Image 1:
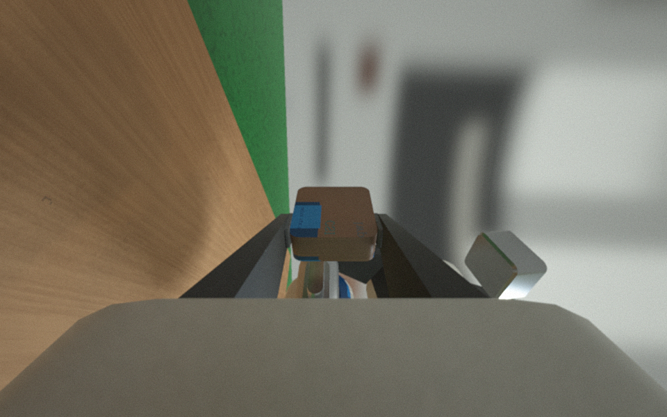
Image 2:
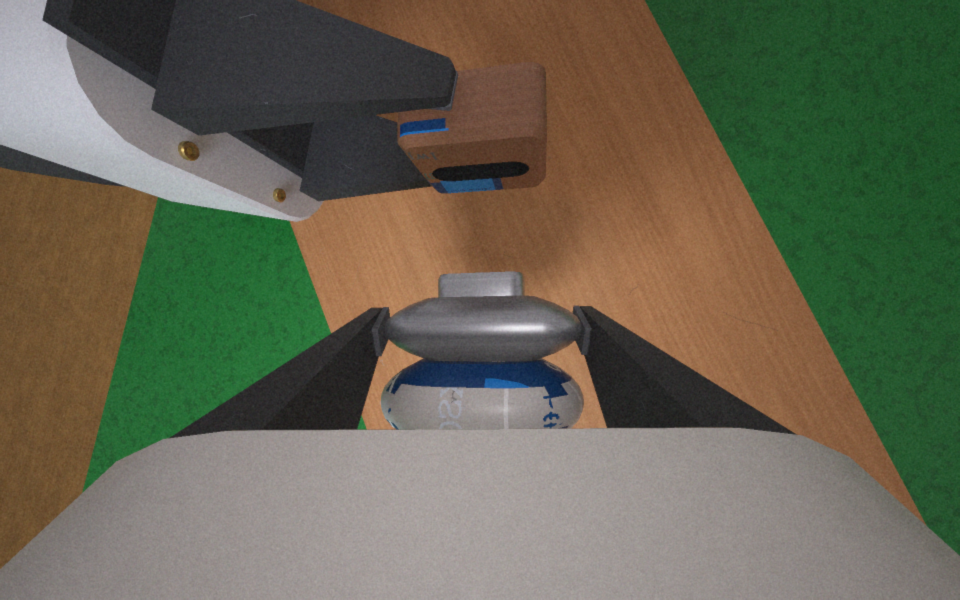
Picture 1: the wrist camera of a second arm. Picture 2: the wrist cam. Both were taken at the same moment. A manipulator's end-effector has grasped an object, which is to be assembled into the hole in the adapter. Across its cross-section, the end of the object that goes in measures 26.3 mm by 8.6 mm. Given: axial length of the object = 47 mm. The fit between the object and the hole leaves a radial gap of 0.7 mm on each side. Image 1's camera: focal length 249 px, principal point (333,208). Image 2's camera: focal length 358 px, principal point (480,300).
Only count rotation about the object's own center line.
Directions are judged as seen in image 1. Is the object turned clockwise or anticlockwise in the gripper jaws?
clockwise
